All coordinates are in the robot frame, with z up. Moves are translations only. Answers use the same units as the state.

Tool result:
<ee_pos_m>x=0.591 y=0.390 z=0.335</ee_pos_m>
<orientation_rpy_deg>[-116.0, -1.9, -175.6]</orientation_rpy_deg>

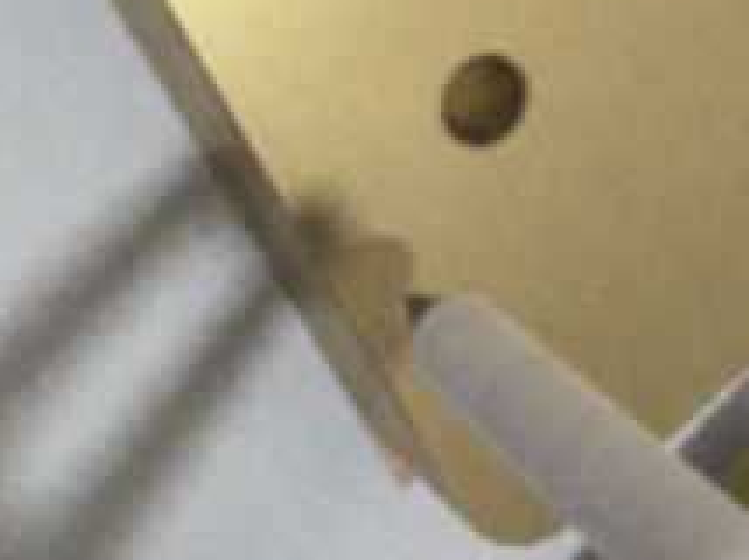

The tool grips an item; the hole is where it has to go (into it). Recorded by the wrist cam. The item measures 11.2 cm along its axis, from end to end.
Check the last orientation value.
[-116.0, -1.9, -175.6]

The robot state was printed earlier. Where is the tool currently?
x=0.591 y=0.390 z=0.335
